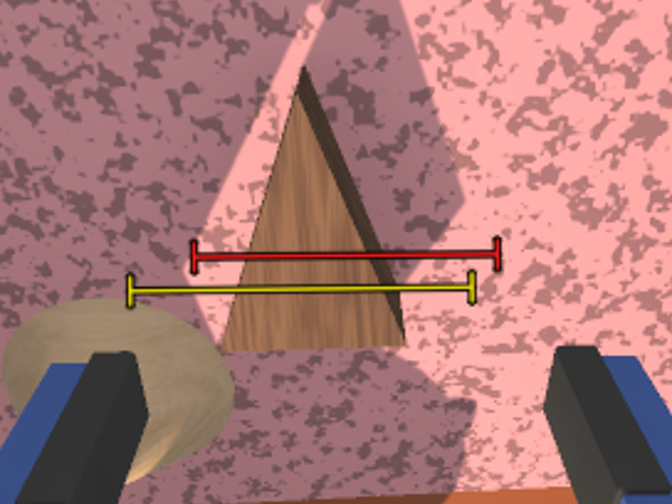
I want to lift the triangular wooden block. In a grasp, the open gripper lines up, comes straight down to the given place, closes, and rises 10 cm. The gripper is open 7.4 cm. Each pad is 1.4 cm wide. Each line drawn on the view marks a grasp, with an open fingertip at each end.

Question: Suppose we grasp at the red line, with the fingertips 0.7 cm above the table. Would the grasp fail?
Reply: No
